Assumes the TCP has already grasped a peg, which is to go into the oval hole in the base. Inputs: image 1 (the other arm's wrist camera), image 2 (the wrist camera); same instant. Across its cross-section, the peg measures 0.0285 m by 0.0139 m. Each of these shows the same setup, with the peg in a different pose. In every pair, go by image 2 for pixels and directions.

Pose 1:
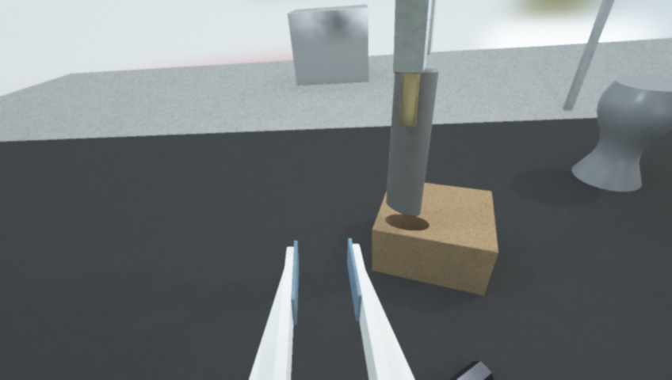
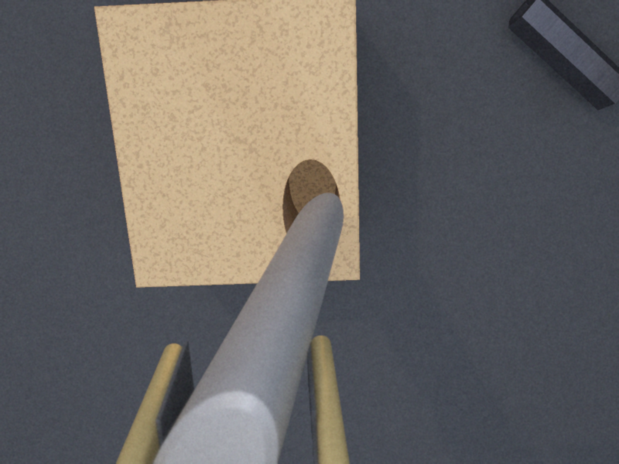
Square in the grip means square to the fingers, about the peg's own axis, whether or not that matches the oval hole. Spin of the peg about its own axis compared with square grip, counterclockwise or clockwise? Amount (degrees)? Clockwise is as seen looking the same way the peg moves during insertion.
27° clockwise
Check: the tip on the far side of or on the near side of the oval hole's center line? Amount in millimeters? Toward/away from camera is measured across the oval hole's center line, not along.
4 mm to the far side
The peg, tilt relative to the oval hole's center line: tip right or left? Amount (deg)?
8° right

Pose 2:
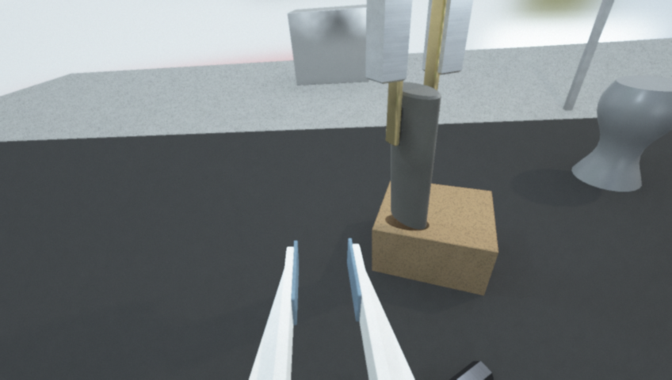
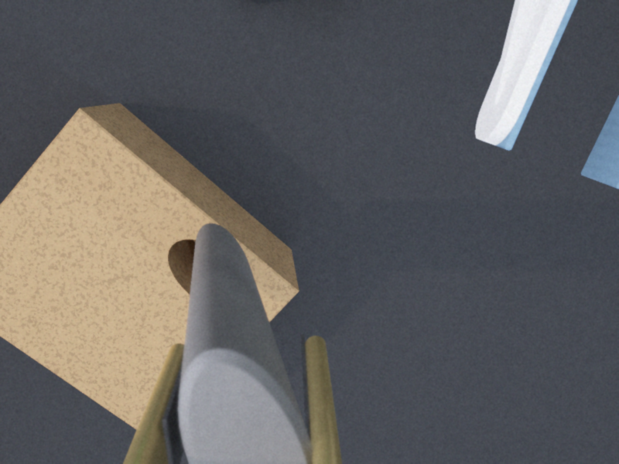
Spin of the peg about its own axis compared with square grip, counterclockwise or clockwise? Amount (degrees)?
18° counterclockwise
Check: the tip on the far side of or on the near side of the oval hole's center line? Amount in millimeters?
8 mm to the near side
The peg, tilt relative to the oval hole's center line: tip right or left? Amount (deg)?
4° left
